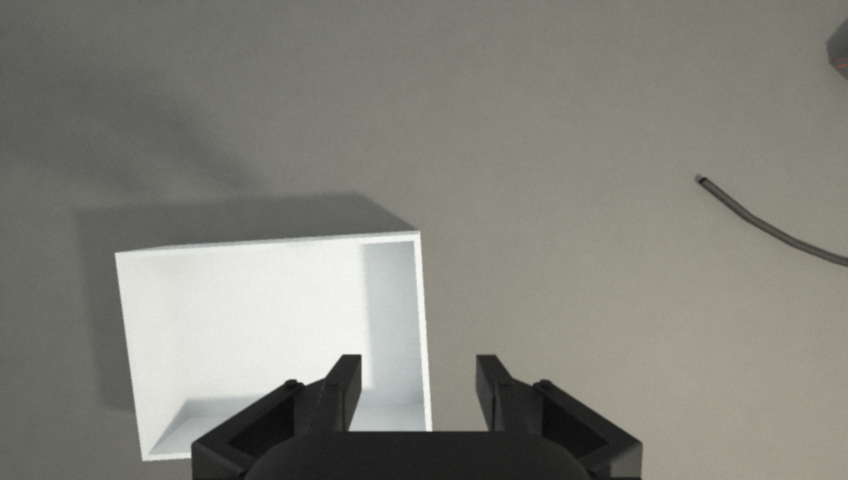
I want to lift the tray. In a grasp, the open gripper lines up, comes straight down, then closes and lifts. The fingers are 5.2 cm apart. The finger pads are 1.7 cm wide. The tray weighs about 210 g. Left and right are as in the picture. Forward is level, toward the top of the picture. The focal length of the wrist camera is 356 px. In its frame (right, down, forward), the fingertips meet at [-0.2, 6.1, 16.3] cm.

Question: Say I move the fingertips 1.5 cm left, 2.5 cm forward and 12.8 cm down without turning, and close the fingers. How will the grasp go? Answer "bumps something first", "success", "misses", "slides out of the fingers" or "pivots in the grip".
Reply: success

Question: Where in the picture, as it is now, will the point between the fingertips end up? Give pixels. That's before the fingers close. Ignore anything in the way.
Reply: [400, 270]

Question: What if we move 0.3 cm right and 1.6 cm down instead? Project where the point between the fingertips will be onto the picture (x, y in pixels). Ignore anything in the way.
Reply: [424, 358]

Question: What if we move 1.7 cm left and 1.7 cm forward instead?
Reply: [380, 336]

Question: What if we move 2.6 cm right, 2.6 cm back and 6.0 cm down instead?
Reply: [460, 368]

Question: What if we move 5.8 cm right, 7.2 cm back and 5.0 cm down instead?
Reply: [514, 449]
